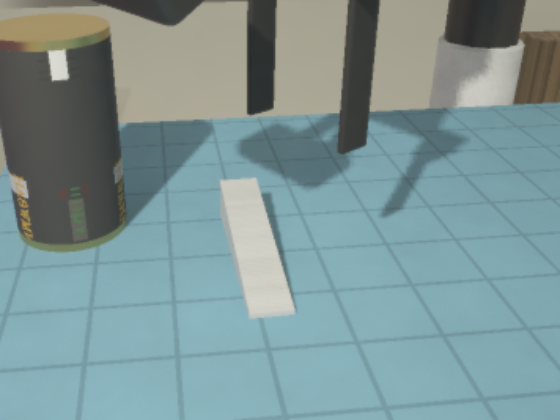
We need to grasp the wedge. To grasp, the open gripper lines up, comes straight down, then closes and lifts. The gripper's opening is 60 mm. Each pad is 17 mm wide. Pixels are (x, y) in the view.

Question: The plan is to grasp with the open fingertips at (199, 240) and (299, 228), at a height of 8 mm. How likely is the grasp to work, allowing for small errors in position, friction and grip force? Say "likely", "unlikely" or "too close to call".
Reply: likely
